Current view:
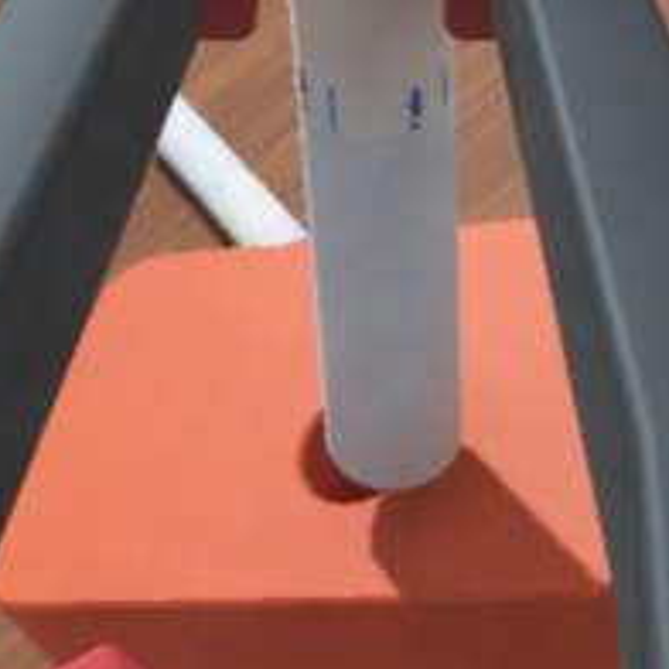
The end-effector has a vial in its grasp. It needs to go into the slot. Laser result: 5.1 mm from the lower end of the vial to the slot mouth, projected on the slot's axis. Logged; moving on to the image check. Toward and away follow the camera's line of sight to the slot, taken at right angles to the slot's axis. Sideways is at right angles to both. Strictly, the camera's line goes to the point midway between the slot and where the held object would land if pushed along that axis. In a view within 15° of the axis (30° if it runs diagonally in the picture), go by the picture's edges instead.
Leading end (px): (394, 438)
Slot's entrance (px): (362, 440)
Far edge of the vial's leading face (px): (368, 394)
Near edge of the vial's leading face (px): (421, 483)
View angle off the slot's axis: 44.8°
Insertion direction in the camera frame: [0.37, 0.75, 0.54]
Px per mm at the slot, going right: 10.3
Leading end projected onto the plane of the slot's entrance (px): (415, 469)
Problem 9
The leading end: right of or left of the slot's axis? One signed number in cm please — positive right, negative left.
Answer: 0.3
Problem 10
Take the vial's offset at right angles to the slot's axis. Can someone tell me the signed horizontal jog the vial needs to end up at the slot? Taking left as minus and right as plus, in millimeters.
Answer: -3 mm
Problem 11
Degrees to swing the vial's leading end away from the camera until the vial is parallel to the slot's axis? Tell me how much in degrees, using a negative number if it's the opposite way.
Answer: -11.7
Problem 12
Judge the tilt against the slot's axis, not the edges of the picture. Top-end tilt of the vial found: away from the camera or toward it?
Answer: The top end is tilted 11.7° toward the camera.
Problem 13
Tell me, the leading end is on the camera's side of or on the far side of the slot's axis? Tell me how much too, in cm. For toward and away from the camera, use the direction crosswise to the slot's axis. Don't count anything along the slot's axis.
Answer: Camera's side, 0.7 cm
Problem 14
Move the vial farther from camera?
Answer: Yes
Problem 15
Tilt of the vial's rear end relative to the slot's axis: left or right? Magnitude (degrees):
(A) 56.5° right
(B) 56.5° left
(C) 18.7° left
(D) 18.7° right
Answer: D
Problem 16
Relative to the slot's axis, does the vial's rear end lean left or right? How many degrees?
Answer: Right, 18.7°
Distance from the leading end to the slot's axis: 0.8 cm
